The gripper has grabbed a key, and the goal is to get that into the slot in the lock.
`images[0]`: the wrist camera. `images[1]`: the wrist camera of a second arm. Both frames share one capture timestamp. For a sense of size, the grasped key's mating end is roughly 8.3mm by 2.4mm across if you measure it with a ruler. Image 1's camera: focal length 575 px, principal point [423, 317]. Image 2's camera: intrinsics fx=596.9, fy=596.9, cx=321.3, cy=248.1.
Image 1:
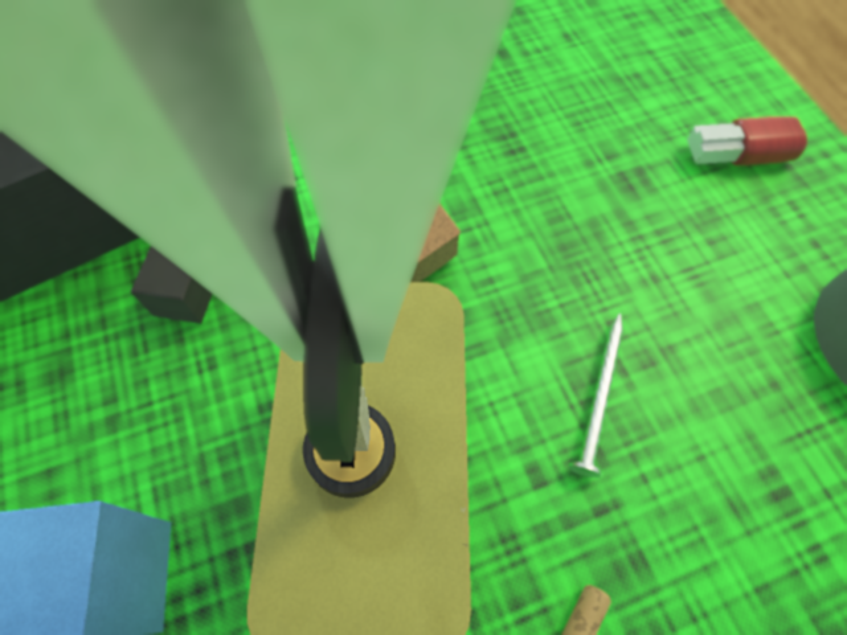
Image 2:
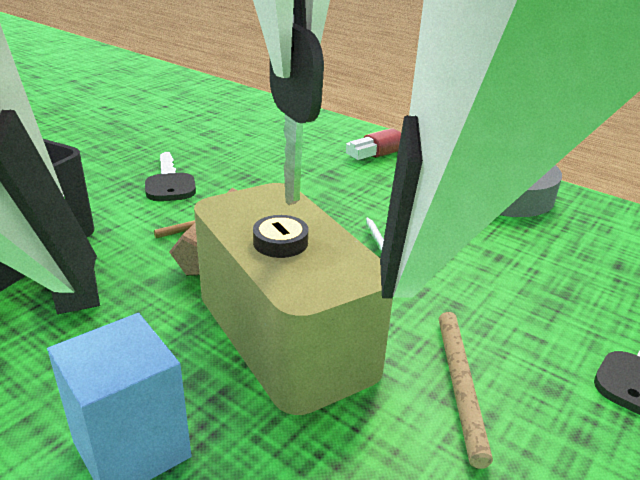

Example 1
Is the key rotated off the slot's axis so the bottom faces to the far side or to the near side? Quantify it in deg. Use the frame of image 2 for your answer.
0°

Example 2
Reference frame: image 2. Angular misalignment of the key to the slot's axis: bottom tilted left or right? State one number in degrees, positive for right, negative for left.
-1

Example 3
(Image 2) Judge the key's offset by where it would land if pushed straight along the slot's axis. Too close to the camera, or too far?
Too far.

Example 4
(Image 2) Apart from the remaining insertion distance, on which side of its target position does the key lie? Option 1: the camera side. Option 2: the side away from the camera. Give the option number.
2
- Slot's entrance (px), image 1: [348, 445]
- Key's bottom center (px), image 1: [363, 432]
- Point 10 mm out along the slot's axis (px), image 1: [342, 433]
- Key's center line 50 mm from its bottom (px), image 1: [333, 322]
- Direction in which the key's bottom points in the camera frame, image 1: [-0.03, 0.43, 0.90]
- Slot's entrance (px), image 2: [280, 228]
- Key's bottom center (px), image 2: [290, 203]
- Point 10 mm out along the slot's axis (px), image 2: [280, 202]
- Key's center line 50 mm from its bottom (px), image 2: [295, 50]
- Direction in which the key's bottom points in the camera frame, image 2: [-0.06, 0.84, 0.54]
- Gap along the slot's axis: 8.6 mm
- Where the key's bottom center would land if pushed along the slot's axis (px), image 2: [289, 225]
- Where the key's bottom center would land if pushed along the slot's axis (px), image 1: [367, 443]
